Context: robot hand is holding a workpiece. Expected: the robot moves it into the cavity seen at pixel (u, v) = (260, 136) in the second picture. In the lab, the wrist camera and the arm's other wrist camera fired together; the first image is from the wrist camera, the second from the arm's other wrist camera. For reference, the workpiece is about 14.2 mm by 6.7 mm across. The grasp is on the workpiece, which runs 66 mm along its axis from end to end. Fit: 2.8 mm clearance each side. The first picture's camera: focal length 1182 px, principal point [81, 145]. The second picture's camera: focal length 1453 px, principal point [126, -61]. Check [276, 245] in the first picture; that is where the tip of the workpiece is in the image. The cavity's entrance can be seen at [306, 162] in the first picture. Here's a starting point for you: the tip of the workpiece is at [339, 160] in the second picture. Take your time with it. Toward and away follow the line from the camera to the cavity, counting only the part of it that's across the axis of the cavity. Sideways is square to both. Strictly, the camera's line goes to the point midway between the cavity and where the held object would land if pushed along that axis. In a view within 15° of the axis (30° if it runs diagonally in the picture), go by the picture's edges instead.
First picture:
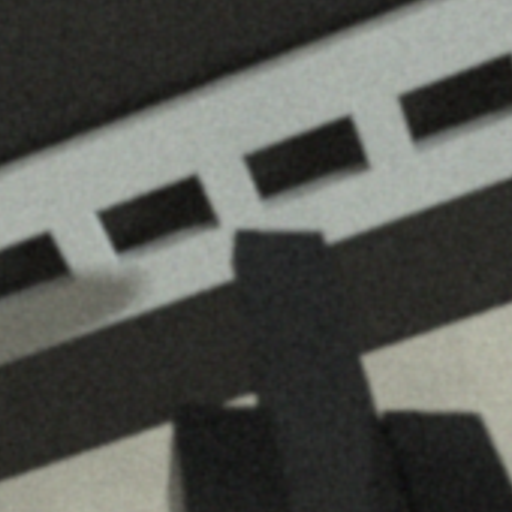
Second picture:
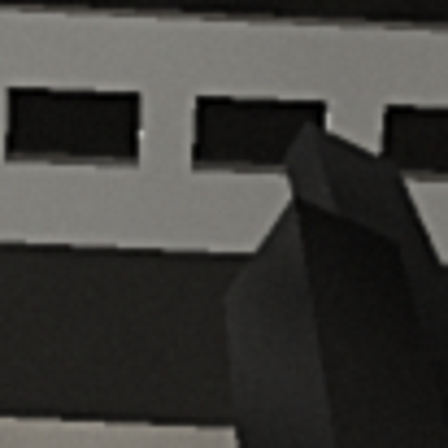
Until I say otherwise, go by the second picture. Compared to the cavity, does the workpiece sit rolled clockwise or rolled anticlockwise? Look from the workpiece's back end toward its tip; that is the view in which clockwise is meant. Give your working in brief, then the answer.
Across its tip, its midline runs from [328, 177] to [349, 143]
Matched to the cavity, that would run from [337, 179] to [340, 141]
So it's rolled about 25° clockwise
=> clockwise
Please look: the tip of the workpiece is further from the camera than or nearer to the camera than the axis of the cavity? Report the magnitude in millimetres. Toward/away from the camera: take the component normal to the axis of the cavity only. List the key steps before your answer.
The second picture: tip at [339, 160], cavity at [260, 136]
The first picture: tip at [276, 245], cavity at [306, 162]
Let g be the gap along the axis, d the offset away from the second picture's camera, and s the offset to the right in the second picture
s ≈ 10.1 mm
In the second picture it looks 4.8 mm out along the axis: 0.44 g + 0.9 d - 0.05 s = 4.8
In the first picture it looks 10.6 mm out along the axis: 0.56 g - 0.8 d + 0.22 s = 10.6
Solving: g = 13.8 mm, d = -0.8 mm
=> 0.8 mm nearer
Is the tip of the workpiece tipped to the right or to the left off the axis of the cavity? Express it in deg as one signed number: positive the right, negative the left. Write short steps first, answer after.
Tip at [339, 160]
10 mm back along its center line: [352, 195]
If it were straight, that would be at [348, 195]
The difference has a component of 3.5 px to the right
At about 7.74 px/mm, that's 3.5 / 7.74 = 0.5 mm
Its back end leans asin(0.5 / 10) = 3° that way, so its tip points to the left
=> -3
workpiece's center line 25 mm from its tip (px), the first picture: [300, 347]
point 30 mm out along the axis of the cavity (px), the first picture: [349, 267]
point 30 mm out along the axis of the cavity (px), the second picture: [277, 240]
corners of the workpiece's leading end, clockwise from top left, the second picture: [307, 123], [391, 163], [370, 197], [286, 157]
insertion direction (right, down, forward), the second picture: [0.02, -0.31, 0.95]
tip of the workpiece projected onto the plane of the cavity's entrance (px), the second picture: [327, 117]
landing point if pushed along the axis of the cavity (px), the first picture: [261, 198]
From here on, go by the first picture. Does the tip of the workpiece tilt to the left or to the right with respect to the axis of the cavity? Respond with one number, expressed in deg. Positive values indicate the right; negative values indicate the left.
3
